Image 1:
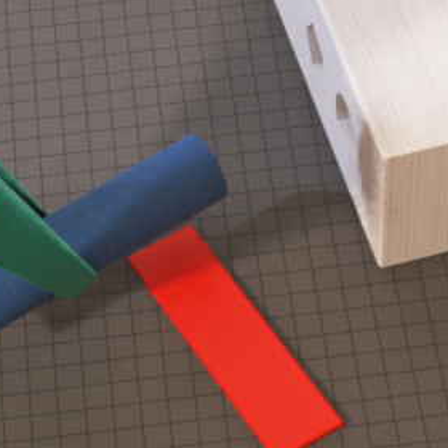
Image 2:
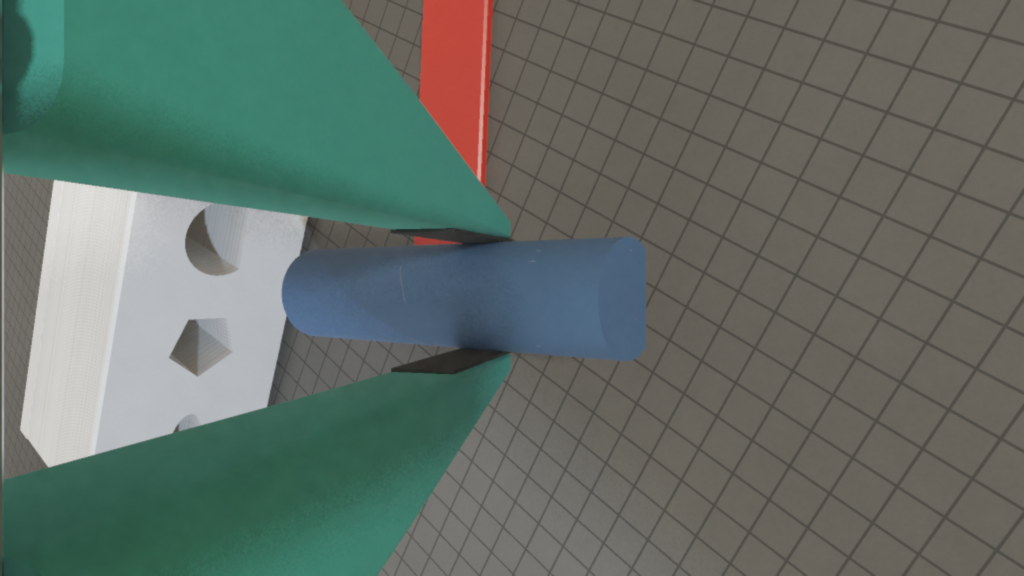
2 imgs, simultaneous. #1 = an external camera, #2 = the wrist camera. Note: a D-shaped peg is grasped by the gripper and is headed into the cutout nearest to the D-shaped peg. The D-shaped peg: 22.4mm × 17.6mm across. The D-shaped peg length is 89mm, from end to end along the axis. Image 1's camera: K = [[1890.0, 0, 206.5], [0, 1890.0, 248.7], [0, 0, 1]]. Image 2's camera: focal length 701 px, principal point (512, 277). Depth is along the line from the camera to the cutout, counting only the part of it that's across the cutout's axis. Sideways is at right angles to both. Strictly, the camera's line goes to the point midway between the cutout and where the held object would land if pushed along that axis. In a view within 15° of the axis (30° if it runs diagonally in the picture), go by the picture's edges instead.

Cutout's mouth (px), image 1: (346, 129)
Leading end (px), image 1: (206, 166)
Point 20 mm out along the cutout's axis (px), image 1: (284, 143)
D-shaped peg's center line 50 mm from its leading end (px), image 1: (69, 245)
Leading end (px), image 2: (319, 292)
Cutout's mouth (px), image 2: (224, 238)
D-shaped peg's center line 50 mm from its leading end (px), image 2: (466, 295)
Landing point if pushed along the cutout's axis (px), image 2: (230, 239)
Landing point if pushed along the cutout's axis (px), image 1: (346, 133)

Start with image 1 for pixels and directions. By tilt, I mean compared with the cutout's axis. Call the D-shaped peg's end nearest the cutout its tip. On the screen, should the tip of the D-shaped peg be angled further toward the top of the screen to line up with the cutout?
No

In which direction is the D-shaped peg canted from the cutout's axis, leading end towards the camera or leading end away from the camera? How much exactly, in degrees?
Away, 11.9 deg

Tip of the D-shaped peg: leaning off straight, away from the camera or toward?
Away

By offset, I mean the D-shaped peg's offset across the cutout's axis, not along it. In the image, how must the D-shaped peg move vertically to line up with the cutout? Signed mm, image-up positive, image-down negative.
+1.2 mm

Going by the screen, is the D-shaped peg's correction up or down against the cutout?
The correction is up on the screen.

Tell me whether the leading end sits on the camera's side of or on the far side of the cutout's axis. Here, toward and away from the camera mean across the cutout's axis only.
Far side

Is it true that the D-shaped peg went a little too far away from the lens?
Yes

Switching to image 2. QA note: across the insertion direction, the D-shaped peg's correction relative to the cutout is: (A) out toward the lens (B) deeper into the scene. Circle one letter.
A

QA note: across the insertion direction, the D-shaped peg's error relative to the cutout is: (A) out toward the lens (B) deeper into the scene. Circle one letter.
B
